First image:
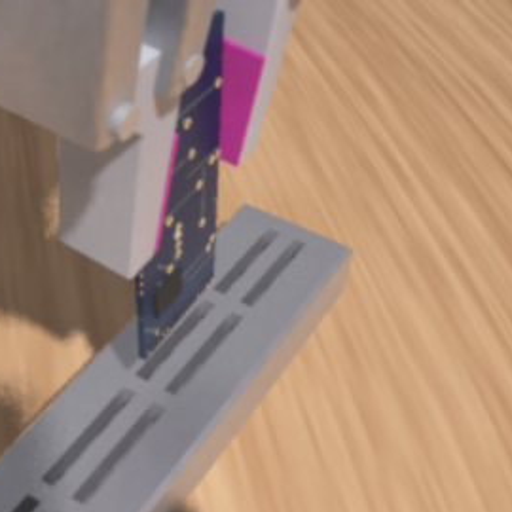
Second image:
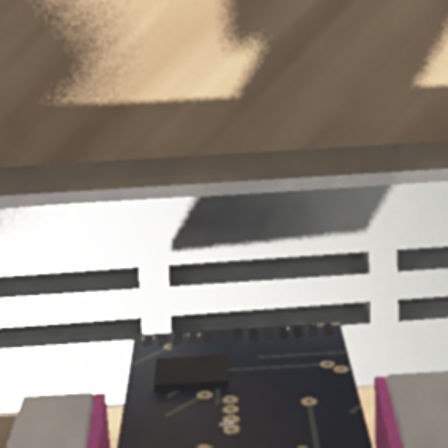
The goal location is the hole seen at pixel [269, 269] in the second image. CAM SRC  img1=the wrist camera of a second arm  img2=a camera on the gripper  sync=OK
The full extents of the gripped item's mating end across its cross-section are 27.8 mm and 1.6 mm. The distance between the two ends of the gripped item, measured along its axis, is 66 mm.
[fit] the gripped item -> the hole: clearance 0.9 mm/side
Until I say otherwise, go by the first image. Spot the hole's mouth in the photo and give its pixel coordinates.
(176, 338)
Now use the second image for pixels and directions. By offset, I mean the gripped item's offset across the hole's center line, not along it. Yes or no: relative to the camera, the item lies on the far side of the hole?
Yes
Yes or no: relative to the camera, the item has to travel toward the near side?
Yes
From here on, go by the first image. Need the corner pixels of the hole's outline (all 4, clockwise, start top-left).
(203, 298), (216, 304), (147, 381), (134, 374)
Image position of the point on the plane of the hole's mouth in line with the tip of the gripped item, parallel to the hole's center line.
(175, 359)
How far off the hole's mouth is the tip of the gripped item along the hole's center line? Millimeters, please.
13.4 mm
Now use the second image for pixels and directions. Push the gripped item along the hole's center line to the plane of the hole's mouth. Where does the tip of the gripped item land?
(230, 294)
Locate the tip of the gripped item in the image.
(237, 333)
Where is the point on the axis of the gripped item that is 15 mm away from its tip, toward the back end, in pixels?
(240, 386)
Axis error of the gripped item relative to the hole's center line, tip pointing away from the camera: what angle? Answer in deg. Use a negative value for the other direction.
0.8
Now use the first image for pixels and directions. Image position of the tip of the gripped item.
(177, 317)
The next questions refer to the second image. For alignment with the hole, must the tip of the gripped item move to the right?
Yes
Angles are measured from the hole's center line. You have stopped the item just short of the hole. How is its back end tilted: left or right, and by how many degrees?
Left, 3.0°
